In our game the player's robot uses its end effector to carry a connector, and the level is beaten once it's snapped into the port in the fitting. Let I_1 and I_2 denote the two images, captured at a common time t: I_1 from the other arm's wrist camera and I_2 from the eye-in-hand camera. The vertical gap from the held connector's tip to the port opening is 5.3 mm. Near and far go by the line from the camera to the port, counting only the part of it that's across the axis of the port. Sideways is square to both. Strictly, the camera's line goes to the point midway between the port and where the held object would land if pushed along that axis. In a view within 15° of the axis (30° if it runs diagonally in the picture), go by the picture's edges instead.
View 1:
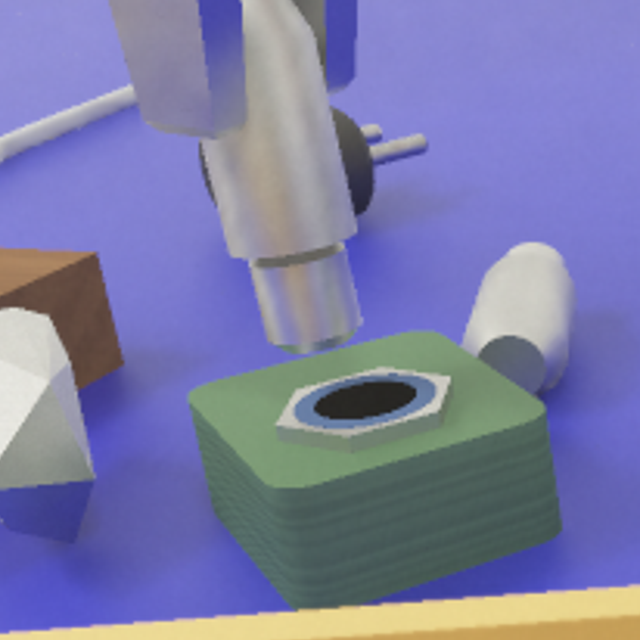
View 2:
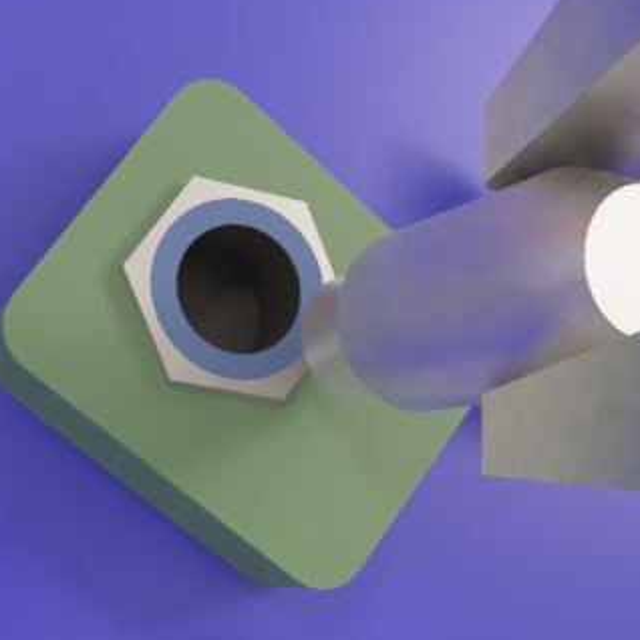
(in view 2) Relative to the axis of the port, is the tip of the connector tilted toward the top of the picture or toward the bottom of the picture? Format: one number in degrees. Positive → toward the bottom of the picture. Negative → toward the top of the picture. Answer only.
-4
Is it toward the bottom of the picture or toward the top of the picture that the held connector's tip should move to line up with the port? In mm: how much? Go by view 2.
9.3 mm up
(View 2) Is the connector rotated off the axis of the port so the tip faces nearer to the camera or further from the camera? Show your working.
If it were straight, the connector would be seen about 24° from end-on
It's seen about 27° from end-on
Its rear end leans 27 - 24 = 3° further from the camera, so its tip points nearer to the camera
=> Nearer
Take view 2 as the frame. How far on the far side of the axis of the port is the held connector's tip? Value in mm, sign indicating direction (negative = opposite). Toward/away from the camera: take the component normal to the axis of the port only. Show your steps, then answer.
View 2: tip at [349, 339], port at [239, 289]
View 1: tip at [318, 343], port at [365, 400]
Let g be the gap along the axis, d the offset away from view 2's camera, and s the offset downward in view 2
s ≈ 9.3 mm
In view 2 it looks 6.7 mm out along the axis: 0.35 g + 0.93 d - 0.09 s = 6.7
In view 1 it looks 8.5 mm out along the axis: 0.94 g + 0.05 d + 0.35 s = 8.5
Solving: g = 5.3 mm, d = 6.1 mm
=> 6.1
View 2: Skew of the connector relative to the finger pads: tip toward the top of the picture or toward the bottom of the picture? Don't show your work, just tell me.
Up
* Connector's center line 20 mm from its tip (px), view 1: [283, 195]
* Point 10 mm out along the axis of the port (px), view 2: [271, 269]
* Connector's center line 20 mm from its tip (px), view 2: [451, 313]
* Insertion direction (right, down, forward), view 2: [-0.41, 0.01, 0.91]
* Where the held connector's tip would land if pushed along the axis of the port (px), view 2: [331, 347]
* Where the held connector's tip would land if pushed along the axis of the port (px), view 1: [325, 380]
